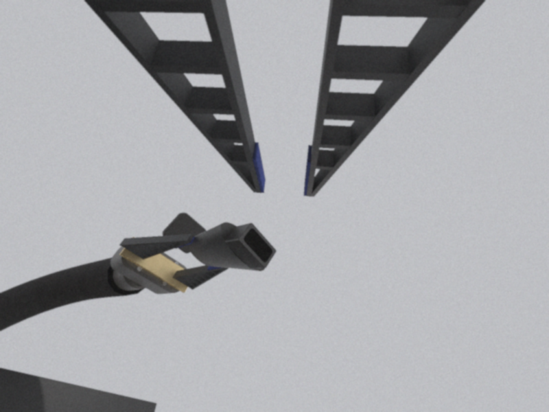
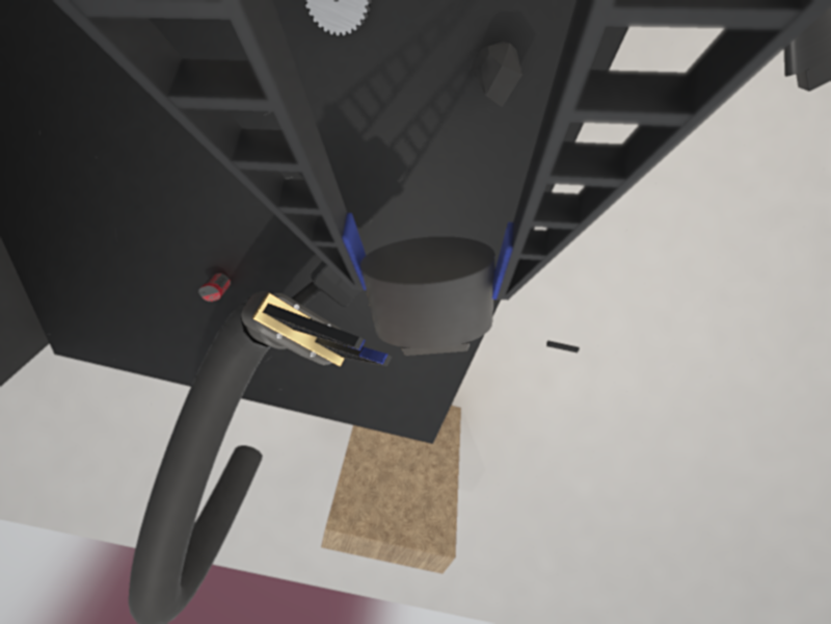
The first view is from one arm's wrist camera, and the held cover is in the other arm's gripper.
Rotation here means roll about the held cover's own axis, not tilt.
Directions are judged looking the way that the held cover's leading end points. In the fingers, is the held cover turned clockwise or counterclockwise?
counterclockwise
